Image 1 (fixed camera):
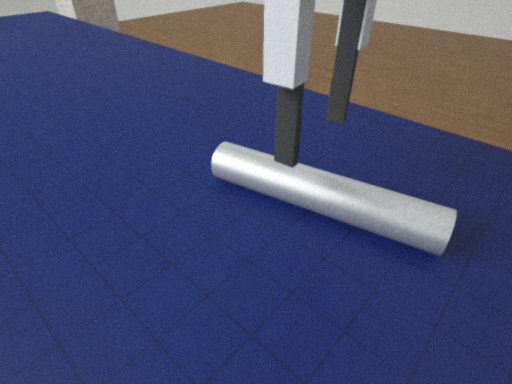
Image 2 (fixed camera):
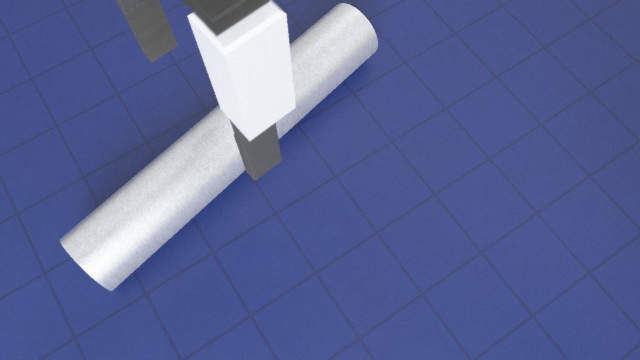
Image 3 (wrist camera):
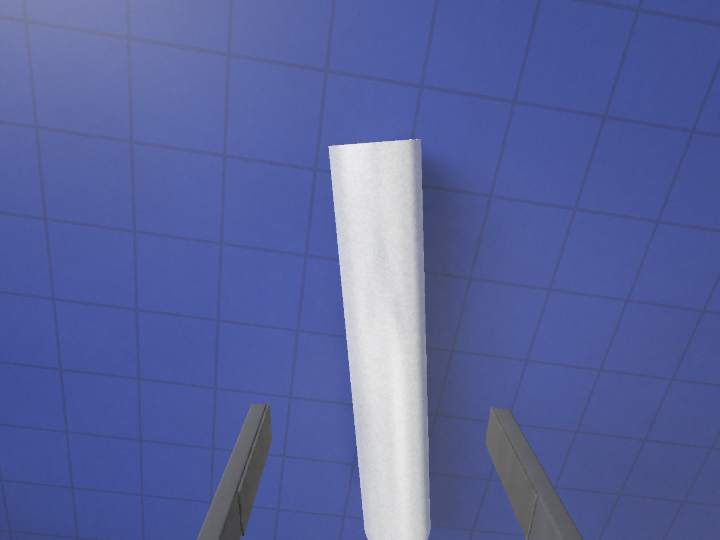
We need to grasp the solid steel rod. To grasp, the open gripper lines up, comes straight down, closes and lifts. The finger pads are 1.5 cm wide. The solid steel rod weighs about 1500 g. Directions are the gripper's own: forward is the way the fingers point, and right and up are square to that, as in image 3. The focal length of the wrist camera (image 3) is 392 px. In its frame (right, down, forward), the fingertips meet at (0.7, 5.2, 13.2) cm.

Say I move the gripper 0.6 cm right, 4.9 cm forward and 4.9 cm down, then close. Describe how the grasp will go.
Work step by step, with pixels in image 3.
Open fingertips: (308, 436) and (455, 439)
Their height above the table: 1.8 cm
Way in: clear.
The fingers overlap it by 1.8 cm from their tips.
Width at the pads: 3.6 cm
Once gripped, the pads press on it about 5° from head-on.
Weight: about 1500 g
Center of mass: (387, 365), 4.1 cm horizontally from the middle of where it's gripped
That's more twist than the pads can resist.
Answer: It swings in the fingers, since they grip too far from its center of mass.
